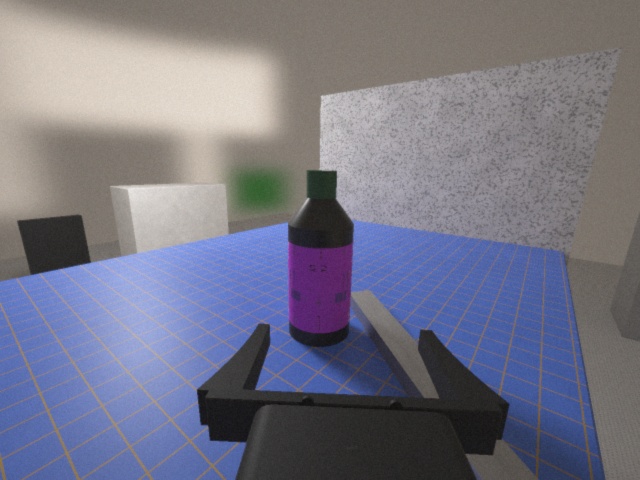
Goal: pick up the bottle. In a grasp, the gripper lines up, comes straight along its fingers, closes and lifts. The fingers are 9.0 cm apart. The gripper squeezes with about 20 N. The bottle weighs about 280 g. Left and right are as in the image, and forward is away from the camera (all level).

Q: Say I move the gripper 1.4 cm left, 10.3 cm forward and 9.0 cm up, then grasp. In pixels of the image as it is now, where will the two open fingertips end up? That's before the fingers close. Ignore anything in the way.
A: (270, 176) and (373, 178)

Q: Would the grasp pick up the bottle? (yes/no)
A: no

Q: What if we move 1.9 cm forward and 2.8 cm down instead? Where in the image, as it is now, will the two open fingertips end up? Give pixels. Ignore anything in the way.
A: (275, 352) and (405, 357)

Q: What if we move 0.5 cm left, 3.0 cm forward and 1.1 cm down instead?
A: (270, 322) and (395, 327)

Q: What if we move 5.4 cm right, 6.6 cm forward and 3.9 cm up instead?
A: (350, 244) and (464, 247)

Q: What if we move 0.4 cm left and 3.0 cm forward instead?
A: (271, 309) and (398, 313)

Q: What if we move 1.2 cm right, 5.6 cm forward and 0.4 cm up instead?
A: (296, 290) and (410, 293)

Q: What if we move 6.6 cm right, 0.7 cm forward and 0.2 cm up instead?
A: (376, 325) and (520, 331)

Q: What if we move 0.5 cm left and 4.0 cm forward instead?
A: (272, 302) and (393, 307)

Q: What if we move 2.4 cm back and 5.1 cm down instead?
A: (265, 435) and (423, 443)
